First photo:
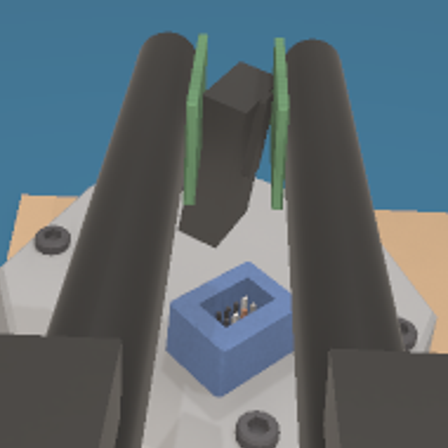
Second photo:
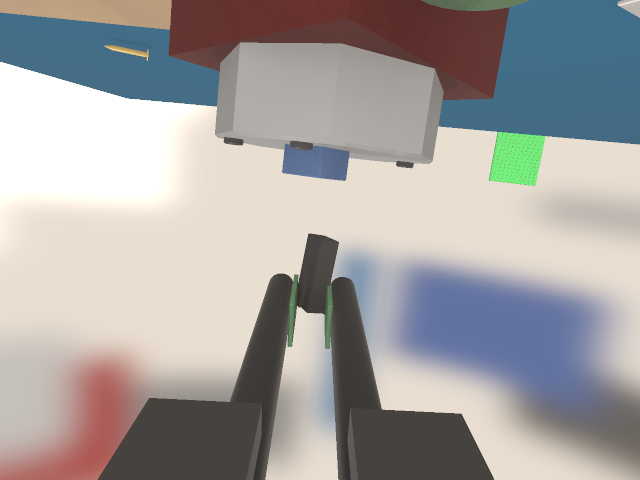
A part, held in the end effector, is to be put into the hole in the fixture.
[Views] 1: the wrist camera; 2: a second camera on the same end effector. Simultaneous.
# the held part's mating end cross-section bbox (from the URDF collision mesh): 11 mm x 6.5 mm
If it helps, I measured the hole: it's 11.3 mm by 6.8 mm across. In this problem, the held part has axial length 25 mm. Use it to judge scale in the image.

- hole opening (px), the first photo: (237,301)
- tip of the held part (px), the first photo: (213,221)
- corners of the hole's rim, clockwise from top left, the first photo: (198,304), (247,277), (275,299), (225,327)
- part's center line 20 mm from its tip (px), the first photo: (237,112)
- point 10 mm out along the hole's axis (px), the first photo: (243,252)
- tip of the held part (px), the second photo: (323,237)
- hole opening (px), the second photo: (313,177)
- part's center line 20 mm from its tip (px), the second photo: (311,294)
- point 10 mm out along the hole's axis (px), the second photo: (310,206)
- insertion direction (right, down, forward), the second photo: [0.12, -0.98, -0.16]
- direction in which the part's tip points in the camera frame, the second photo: [0.20, -0.97, -0.12]
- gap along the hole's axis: 19.4 mm
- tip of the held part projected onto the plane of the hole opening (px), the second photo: (330,179)
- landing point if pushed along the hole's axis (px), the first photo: (201,322)

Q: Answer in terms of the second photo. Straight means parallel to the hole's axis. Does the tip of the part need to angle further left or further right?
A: Further left

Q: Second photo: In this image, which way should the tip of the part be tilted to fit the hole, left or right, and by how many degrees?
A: Left, 5 degrees

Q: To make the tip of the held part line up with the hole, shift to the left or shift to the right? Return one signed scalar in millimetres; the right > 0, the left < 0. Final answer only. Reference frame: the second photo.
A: -5.7

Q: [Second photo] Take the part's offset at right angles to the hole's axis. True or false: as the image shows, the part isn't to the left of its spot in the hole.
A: True

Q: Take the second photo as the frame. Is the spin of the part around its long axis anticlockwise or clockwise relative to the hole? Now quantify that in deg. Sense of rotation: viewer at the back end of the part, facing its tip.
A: anticlockwise, 21°

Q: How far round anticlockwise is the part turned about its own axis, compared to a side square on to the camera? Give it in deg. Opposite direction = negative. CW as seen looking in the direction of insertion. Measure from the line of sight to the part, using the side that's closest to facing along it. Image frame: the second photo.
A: -27

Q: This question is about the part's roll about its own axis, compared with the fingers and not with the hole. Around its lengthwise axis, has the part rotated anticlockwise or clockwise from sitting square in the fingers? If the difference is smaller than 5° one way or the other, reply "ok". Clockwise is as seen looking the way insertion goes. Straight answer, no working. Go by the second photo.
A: clockwise

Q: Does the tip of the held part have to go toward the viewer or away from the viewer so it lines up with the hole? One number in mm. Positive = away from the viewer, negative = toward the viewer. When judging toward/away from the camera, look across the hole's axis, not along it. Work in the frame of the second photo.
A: +5.6

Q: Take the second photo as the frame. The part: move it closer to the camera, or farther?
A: Farther

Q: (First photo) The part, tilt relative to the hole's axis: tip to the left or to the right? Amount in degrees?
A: left, 5°
